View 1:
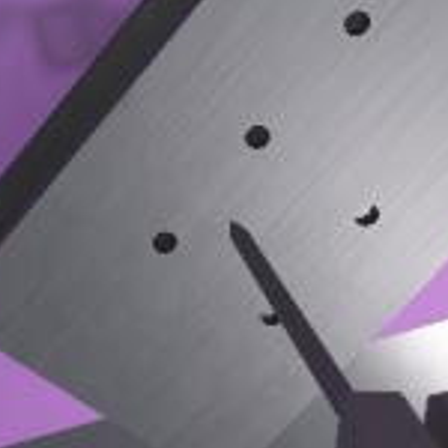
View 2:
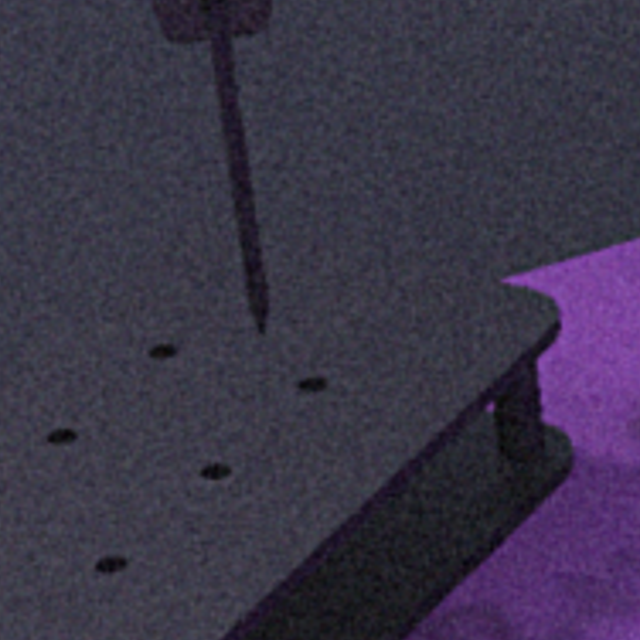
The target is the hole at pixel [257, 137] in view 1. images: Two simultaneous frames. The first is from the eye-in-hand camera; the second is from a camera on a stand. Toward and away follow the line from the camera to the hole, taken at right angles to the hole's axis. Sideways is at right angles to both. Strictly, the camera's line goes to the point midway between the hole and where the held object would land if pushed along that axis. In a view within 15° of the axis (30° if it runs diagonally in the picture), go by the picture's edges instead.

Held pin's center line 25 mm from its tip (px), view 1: (331, 380)
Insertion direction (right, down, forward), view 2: [0.07, 0.77, 0.64]
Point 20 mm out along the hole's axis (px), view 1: (327, 229)

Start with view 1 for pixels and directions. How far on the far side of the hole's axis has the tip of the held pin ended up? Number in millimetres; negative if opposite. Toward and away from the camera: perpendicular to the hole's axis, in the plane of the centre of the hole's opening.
0
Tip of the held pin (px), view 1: (230, 221)
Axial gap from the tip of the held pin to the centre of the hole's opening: 11 mm
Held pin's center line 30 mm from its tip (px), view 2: (221, 53)
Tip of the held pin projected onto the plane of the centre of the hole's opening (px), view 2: (278, 440)

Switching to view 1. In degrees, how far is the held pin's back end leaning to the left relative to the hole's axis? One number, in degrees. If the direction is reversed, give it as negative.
-2.5

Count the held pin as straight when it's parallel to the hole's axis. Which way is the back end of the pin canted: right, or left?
It's canted right.

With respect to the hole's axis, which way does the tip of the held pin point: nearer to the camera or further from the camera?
Further
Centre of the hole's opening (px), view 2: (215, 472)
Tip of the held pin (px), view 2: (263, 335)
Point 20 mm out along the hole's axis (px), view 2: (185, 285)
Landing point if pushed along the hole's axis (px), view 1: (202, 169)

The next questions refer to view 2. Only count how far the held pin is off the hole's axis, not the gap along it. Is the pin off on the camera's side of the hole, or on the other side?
the other side

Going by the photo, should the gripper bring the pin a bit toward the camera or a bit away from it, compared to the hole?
A bit toward the camera, 4 mm.

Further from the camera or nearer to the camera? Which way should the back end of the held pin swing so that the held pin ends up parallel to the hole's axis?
Further

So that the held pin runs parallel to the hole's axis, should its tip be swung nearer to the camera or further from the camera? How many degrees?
Nearer, 4.6°
